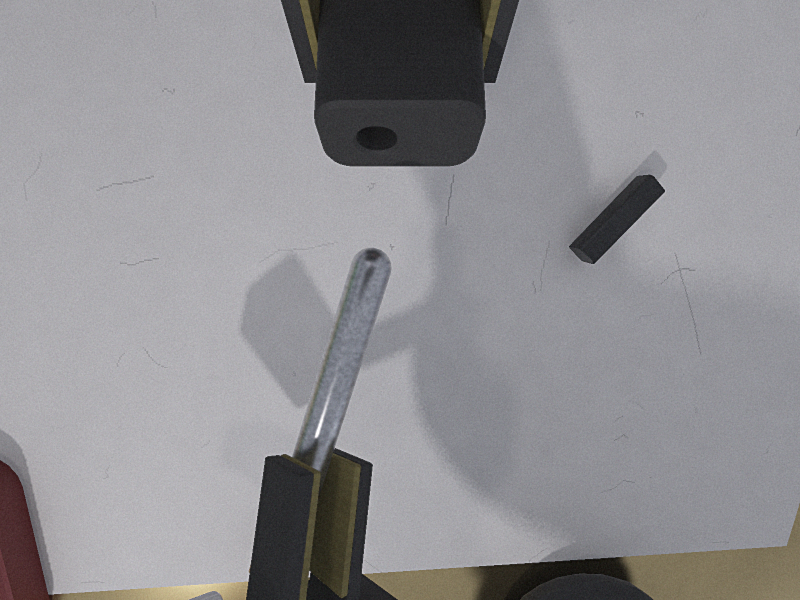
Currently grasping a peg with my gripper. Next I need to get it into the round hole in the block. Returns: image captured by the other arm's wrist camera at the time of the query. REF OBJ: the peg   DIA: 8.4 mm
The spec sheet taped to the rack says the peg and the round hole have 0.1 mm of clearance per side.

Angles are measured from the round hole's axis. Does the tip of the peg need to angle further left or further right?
Further left

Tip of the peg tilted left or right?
Right

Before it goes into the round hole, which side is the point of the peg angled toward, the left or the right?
It's angled toward the right.

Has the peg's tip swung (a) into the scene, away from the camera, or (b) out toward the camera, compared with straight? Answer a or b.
b

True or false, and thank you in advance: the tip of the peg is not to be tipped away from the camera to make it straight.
False

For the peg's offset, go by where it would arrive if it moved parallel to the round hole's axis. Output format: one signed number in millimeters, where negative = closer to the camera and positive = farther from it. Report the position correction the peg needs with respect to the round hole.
-3.5

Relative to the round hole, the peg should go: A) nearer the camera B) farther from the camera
A
